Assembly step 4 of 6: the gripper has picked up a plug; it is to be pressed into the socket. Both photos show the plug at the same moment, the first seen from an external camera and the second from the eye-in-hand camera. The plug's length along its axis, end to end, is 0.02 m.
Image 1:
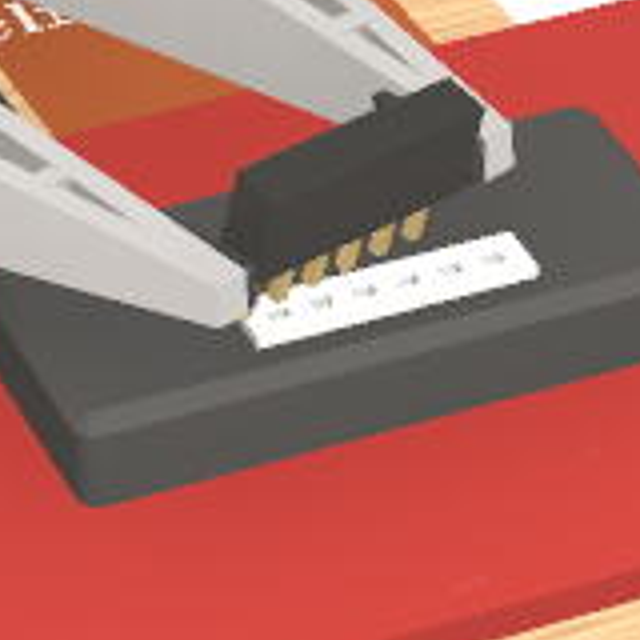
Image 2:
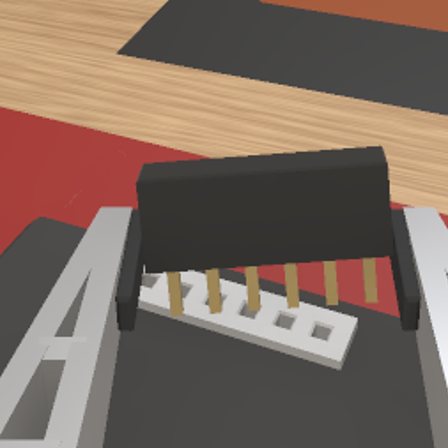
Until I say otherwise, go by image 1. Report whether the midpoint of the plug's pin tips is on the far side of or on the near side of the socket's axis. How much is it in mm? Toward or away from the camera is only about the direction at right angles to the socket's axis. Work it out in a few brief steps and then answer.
Image 1: leading end at [327, 274], socket at [385, 283]
Image 2: leading end at [274, 306], socket at [231, 304]
Let g be the gap along the axis, d the offset away from image 1's camera, and s the offset to the right in image 1
s ≈ -6.3 mm
In image 1 it looks 1.4 mm out along the axis: 0.84 g + 0.55 d = 1.4
In image 2 it looks -0.4 mm out along the axis: 0.71 g - 0.5 d + 0.49 s = -0.4
Solving: g = 2.7 mm, d = -1.6 mm
So: 1.6 mm to the near side

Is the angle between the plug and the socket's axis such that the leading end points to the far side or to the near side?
Far side

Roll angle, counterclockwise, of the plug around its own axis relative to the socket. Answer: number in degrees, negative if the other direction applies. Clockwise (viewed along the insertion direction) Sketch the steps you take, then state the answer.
Across its leading end, its midline runs from [323, 270] to [332, 278]
Matched to the socket, that would run from [325, 269] to [330, 278]
So it's rolled about 21° counterclockwise
So: 21

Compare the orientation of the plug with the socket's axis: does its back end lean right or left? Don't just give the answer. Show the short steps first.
Leading end at [327, 274]
10 mm back along its center line: [346, 205]
If it were straight, that would be at [324, 196]
The difference has a component of 21.5 px right
At about 9.22 px/mm, that's 21.5 / 9.22 = 2.3 mm
Its back end leans asin(2.3 / 10) = 13° that way, so its leading end points left
So: Right

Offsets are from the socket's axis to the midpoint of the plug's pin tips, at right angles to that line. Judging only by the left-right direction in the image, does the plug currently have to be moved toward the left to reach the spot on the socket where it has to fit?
No

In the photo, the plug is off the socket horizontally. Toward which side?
The left side
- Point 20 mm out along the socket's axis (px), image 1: [378, 128]
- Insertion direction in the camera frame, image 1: [0.02, 0.88, 0.47]
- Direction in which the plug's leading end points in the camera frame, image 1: [-0.22, 0.79, 0.56]
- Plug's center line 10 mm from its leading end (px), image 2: [267, 234]
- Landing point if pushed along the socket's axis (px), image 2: [274, 321]
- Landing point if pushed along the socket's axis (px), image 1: [328, 294]
